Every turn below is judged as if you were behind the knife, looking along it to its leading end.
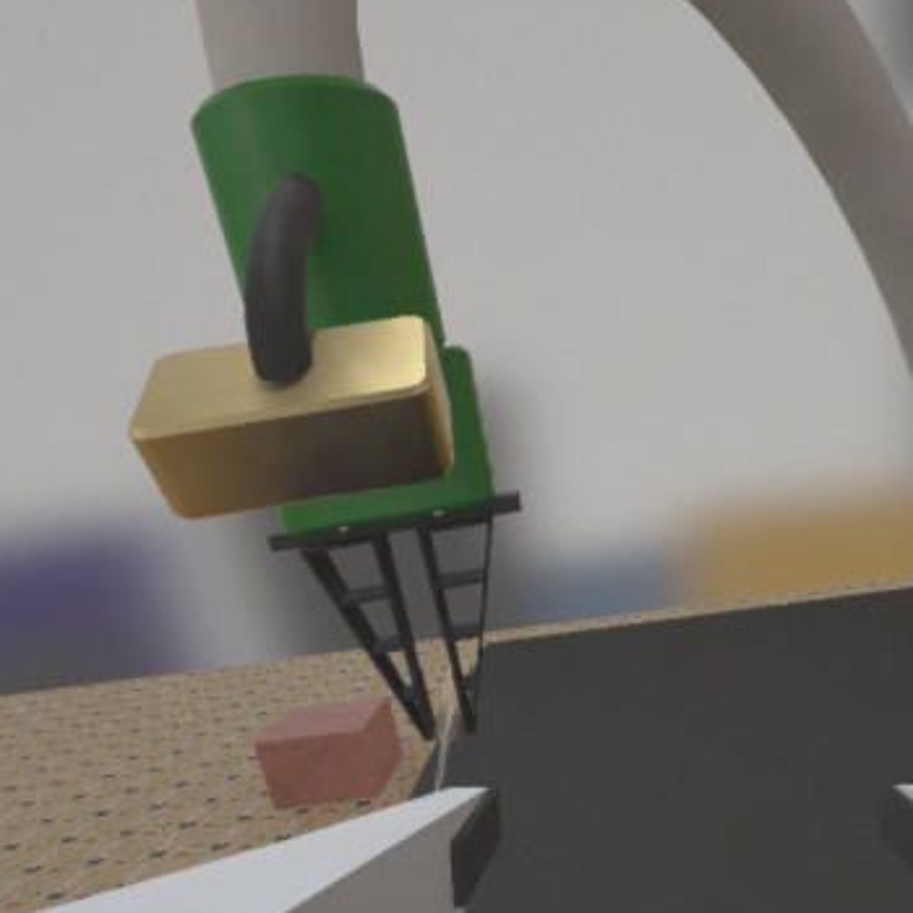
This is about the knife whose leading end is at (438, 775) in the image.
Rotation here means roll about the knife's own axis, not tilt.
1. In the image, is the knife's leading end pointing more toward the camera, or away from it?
Toward
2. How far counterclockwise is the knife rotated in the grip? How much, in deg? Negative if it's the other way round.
20
